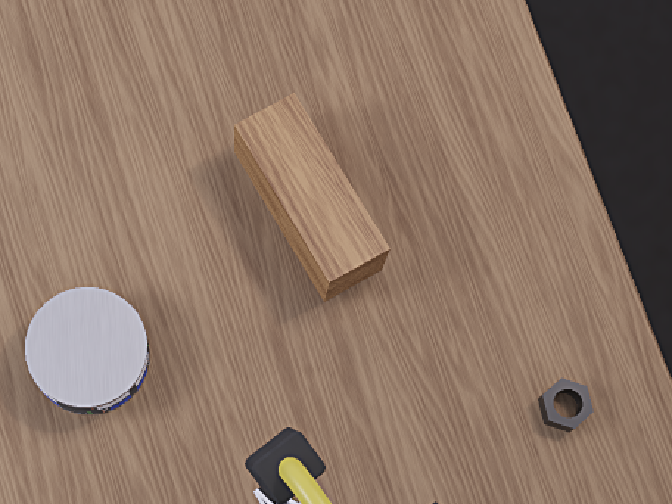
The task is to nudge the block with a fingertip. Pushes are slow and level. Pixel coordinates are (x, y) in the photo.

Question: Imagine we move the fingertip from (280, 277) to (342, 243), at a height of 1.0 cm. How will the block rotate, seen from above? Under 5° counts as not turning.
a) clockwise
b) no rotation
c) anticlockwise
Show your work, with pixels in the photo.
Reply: In the photo, it goes mostly right.
The center of mass is at (309, 198). Projected to the push's height, it's at (308, 206).
The push's line passes below the center of mass.
Pushing right, below the center of mass, turns it counterclockwise.
Answer: c
